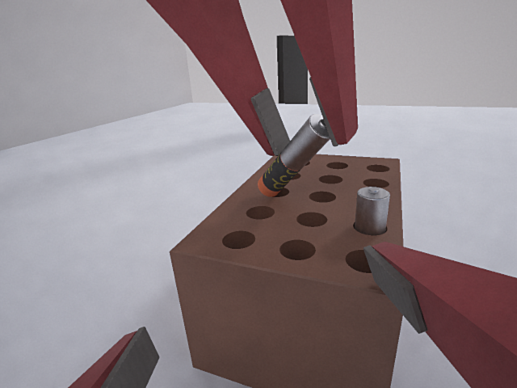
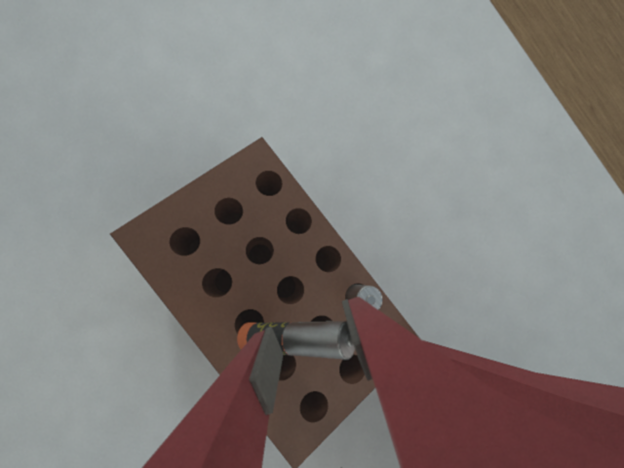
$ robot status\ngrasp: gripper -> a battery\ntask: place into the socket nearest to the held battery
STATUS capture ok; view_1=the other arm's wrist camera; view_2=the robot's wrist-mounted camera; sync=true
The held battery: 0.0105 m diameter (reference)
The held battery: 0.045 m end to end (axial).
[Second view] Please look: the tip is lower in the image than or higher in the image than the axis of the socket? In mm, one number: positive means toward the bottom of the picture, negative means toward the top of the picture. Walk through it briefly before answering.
Tip at (247, 337), socket at (249, 324)
Gap along the axis ≈ 3.4 mm
Pushed straight in, it lands at (248, 335)
Its miss has a component of 11.2 px toward the bottom of the picture
Scale that way ≈ 2.61 px/mm
Offset = 11.2 / 2.61 = 4.3 mm
Final answer: 4.3

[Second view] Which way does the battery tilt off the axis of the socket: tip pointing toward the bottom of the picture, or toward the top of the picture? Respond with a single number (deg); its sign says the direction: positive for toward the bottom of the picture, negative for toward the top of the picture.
6

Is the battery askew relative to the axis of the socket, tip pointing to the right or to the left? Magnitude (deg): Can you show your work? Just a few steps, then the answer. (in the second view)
Tip at (247, 337)
30 mm back along its center line: (309, 338)
If it were straight, that would be at (242, 361)
The difference has a component of 68.7 px to the right
At about 3.36 px/mm, that's 68.7 / 3.36 = 20.4 mm
Its tail end leans asin(20.4 / 30) = 43° that way, so its tip points to the left
Final answer: 43° left

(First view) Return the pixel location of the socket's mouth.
(276, 191)

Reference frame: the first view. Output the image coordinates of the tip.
(268, 186)

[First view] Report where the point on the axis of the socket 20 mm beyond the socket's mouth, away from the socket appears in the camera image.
(275, 149)

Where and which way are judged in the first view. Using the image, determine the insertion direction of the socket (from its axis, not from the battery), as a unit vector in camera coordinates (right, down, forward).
[0.06, 0.91, 0.41]

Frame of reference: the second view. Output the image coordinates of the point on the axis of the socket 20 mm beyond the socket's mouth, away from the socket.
(246, 335)

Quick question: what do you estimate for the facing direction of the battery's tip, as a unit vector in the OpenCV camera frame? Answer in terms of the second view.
[-0.80, 0.20, 0.56]

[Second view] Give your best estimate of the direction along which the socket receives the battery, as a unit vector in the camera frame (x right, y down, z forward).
[-0.18, 0.14, 0.97]

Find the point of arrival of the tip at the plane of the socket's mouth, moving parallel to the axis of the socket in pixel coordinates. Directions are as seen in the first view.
(268, 193)

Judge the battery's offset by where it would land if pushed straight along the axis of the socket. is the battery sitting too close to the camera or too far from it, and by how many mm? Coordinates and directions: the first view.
too close to the camera, 1.9 mm

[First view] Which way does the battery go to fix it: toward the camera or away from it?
Away from the camera, 1.9 mm.
